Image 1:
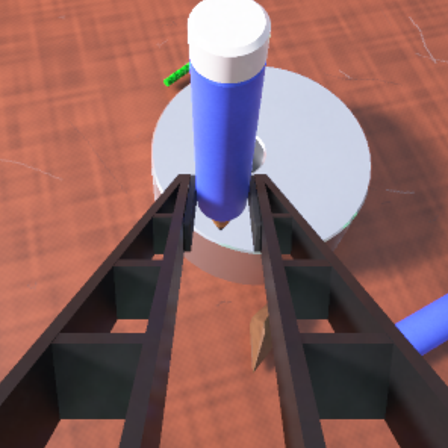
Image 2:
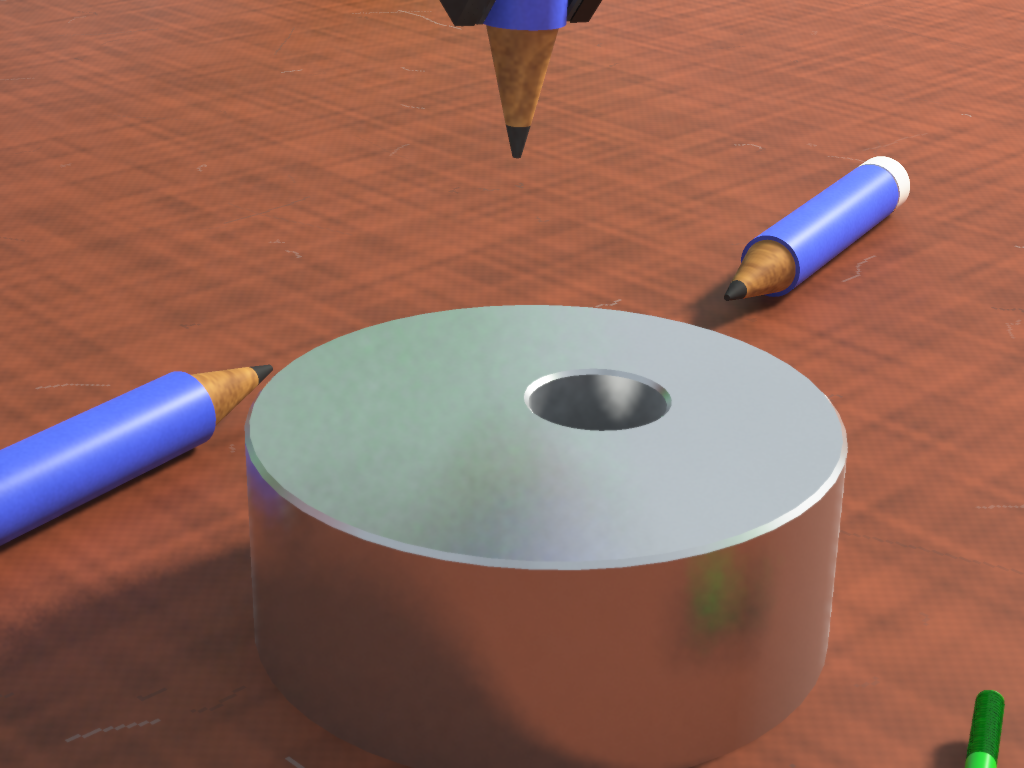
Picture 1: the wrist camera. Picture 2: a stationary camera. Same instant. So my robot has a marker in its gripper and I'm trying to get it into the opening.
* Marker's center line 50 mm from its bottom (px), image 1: (224, 145)
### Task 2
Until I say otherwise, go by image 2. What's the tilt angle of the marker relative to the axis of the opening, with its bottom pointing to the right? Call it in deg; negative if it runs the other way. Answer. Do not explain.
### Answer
-1
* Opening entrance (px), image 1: (238, 152)
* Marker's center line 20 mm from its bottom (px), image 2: (522, 33)
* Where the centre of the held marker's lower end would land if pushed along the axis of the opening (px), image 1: (216, 256)
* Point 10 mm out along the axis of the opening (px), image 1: (240, 137)
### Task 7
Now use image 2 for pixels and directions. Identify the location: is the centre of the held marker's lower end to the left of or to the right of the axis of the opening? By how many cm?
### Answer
Left, 1.35 cm
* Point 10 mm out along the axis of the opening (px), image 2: (600, 335)
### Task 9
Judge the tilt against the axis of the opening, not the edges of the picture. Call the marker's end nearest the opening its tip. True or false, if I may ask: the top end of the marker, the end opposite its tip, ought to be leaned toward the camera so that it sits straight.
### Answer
True
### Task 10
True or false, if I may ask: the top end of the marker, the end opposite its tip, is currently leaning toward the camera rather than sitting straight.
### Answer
False
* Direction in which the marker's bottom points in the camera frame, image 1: [-0.02, 0.50, 0.87]
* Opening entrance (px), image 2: (597, 398)
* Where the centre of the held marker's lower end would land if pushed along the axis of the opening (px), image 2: (514, 292)
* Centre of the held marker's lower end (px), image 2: (516, 157)
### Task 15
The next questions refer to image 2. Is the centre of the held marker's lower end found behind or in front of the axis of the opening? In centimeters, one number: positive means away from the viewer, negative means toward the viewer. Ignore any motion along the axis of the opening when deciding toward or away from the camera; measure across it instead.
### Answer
4.13
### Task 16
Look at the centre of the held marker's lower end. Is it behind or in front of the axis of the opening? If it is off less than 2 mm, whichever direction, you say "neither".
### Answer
Behind
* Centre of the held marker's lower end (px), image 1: (220, 228)
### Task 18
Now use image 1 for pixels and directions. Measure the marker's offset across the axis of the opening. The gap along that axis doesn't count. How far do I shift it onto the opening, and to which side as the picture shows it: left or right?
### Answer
1.5 mm to the right
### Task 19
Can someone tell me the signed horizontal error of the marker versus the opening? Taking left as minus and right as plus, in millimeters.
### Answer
-1.5 mm
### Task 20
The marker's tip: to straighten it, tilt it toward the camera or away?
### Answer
Toward, by 2°.
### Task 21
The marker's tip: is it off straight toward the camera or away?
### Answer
Away, by 2°.
